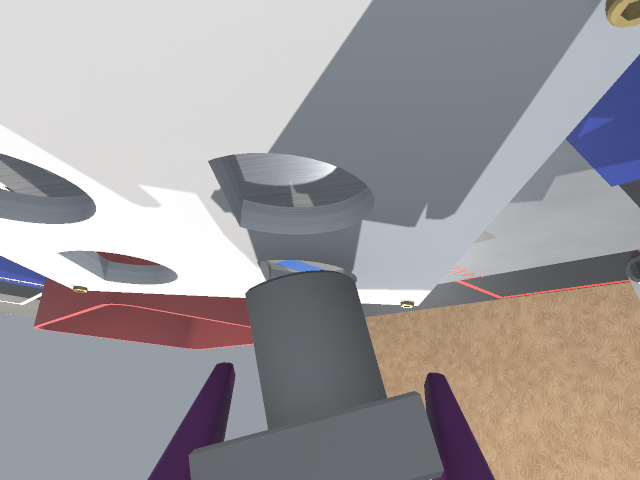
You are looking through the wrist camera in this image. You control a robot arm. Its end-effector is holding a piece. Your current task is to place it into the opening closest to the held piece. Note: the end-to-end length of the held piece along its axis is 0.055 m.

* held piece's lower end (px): x=294, y=295
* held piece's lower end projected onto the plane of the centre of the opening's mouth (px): x=296, y=271
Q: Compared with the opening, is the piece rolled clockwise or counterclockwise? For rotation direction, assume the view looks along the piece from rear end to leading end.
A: counterclockwise
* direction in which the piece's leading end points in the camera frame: [-0.23, -0.88, 0.41]
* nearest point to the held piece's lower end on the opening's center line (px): x=296, y=300
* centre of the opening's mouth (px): x=297, y=277
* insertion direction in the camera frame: [0.05, -0.95, 0.32]
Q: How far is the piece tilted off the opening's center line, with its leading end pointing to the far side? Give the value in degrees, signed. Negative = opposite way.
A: 8
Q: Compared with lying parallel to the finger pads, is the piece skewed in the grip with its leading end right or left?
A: left
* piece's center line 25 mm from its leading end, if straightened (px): x=288, y=380
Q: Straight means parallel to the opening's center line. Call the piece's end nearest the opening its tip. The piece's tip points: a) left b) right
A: a
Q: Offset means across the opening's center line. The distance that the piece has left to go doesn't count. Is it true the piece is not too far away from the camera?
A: Yes
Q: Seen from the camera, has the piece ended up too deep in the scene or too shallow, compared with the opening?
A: Too shallow
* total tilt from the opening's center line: 17°
